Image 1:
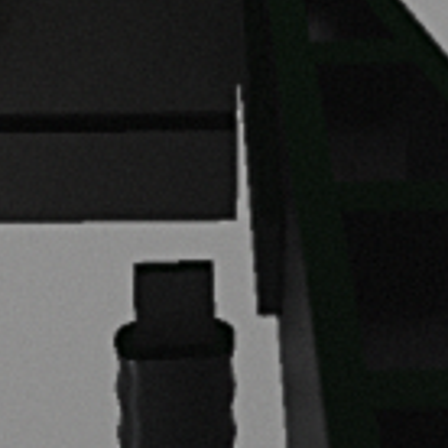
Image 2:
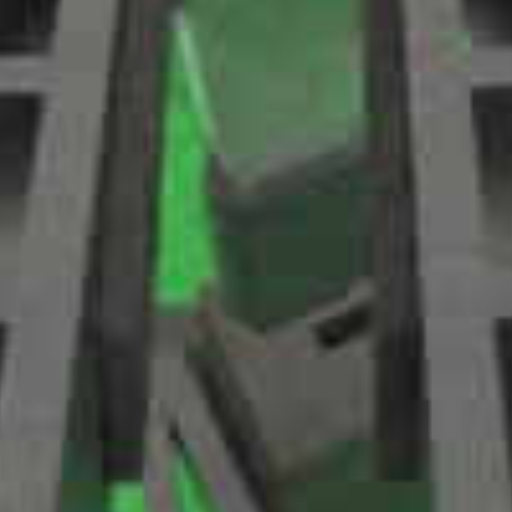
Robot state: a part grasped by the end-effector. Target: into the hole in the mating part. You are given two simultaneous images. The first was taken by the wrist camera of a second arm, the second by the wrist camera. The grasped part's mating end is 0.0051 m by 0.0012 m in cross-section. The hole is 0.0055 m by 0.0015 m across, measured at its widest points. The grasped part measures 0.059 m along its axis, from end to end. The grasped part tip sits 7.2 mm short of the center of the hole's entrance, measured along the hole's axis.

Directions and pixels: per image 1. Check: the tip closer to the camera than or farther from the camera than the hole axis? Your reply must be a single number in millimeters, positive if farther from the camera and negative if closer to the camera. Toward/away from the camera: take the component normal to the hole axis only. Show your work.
Image 1: tip at [173, 266], hole at [113, 170]
Image 2: tip at [299, 305], hole at [363, 318]
Let g be the gap along the axis, d the offset away from image 1's camera, and s the offset to the right in image 1
s ≈ 3.7 mm
In image 1 it looks 5.9 mm out along the axis: 0.8 g - 0.59 d + 0.01 s = 5.9
In image 2 it looks 0.6 mm out along the axis: 0.31 g + 0.86 d - 0.4 s = 0.6
Solving: g = 7.2 mm, d = -0.2 mm
So: -0.2
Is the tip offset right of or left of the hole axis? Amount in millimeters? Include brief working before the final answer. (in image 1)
Tip at [173, 266], hole at [113, 170]
Gap along the axis ≈ 7.2 mm
Pushed straight in, it lands at [173, 171]
Its miss has a component of 59.7 px right
Scale that way ≈ 16.29 px/mm
Offset = 59.7 / 16.29 = 3.7 mm
So: right, 3.7 mm
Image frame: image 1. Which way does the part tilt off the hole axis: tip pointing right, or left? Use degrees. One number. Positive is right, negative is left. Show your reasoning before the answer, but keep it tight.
Tip at [173, 266]
10 mm back along its center line: [176, 393]
If it were straight, that would be at [173, 392]
The difference has a component of 2.5 px right
At about 15.45 px/mm, that's 2.5 / 15.45 = 0.2 mm
Its back end leans asin(0.2 / 10) = 1° that way, so its tip points left
So: -1
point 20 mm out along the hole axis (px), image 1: [117, 425]
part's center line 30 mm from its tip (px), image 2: [278, 84]
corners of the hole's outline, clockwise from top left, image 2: [310, 327], [404, 283], [417, 309], [322, 353]
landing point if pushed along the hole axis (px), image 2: [301, 350]
